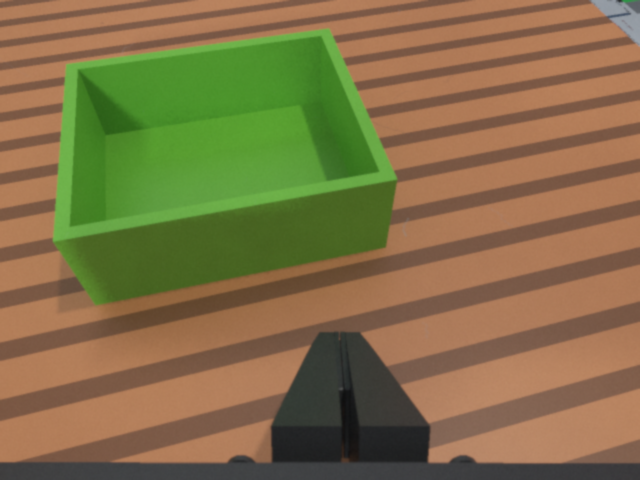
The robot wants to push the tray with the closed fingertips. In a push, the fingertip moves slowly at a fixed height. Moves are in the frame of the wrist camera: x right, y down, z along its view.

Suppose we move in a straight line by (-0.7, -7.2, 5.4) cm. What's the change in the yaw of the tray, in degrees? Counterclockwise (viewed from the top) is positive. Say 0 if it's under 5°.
37

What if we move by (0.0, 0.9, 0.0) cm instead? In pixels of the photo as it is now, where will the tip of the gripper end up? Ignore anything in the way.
(339, 394)
